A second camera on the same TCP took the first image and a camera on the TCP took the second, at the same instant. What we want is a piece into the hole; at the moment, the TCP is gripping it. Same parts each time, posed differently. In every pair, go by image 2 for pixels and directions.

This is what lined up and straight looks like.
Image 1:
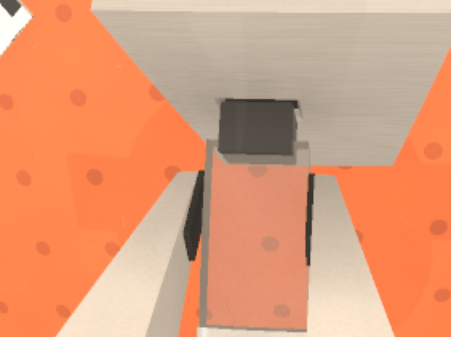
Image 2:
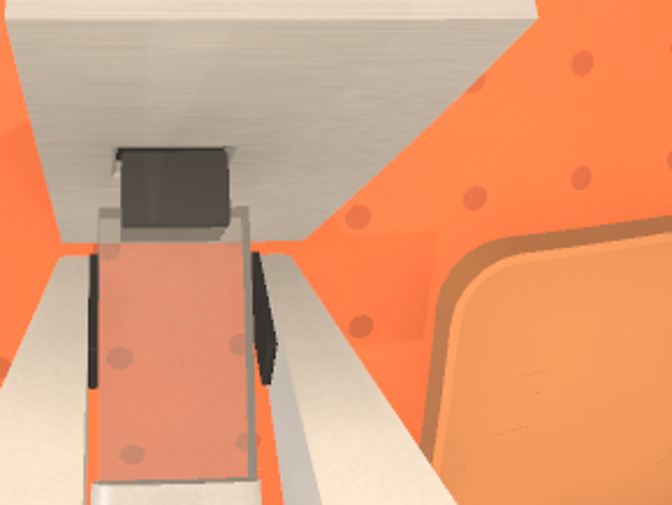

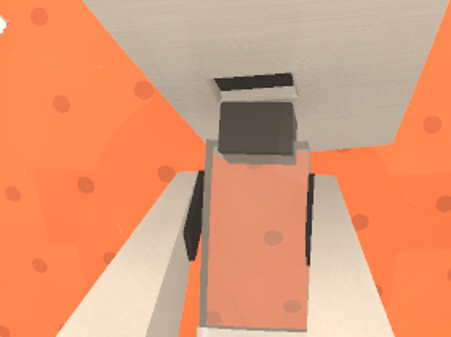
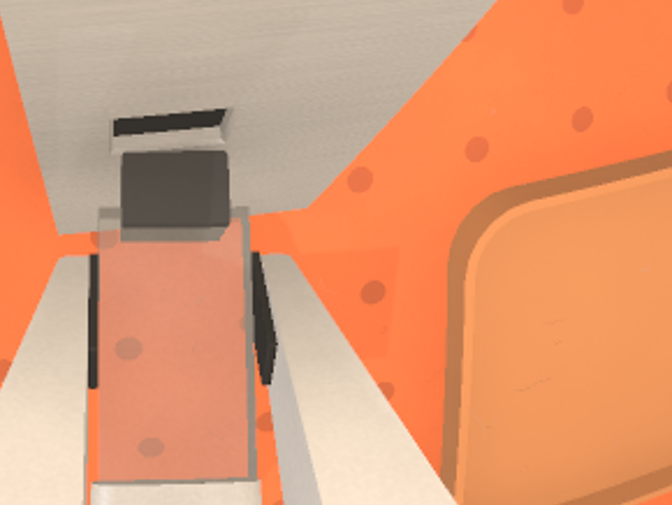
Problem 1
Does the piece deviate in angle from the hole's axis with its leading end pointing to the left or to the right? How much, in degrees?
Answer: Right, 5.6 degrees

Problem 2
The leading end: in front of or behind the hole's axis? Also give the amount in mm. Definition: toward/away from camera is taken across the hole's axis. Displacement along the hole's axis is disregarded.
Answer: Behind, 8.6 mm

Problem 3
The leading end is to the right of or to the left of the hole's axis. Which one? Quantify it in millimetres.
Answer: Left, 0.6 mm

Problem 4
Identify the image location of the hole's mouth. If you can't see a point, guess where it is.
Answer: x=171, y=132

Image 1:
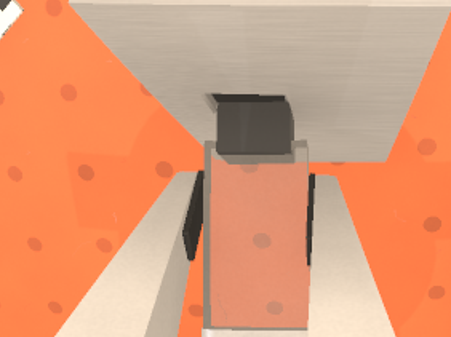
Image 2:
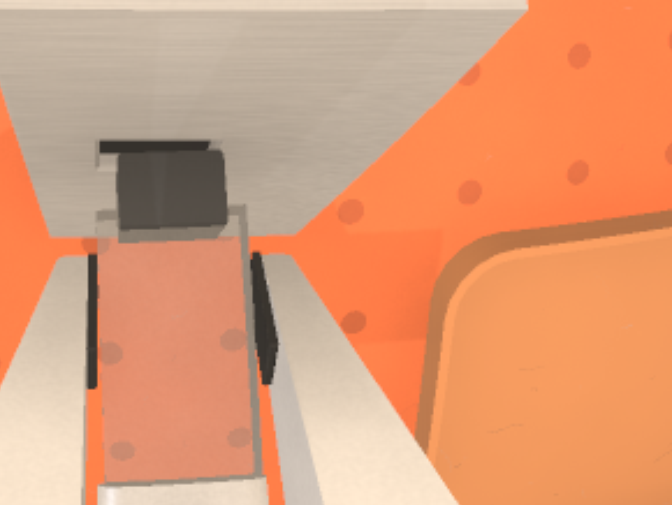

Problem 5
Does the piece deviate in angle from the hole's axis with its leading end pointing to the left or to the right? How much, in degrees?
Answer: Left, 1.9 degrees

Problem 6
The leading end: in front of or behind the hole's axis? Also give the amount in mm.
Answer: Behind, 2.8 mm

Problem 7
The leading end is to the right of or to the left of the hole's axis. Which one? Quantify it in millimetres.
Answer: Right, 1.6 mm

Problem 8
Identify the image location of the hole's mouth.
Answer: x=155, y=156

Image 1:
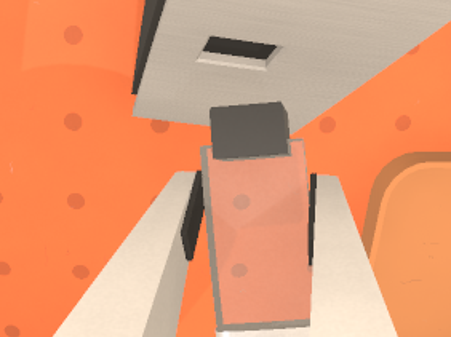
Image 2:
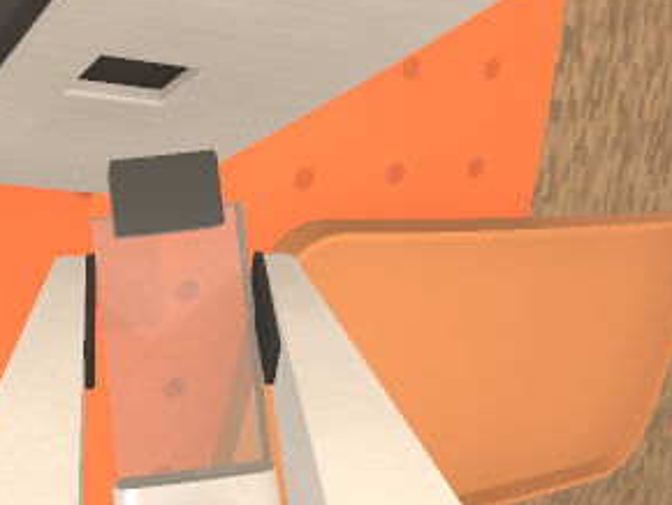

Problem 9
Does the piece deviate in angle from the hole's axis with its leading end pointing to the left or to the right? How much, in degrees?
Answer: Left, 5.3 degrees

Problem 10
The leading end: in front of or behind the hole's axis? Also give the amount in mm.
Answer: In front, 3.1 mm

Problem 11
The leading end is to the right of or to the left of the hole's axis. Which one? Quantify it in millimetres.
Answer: Right, 3.5 mm

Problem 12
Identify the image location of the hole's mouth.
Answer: x=134, y=82
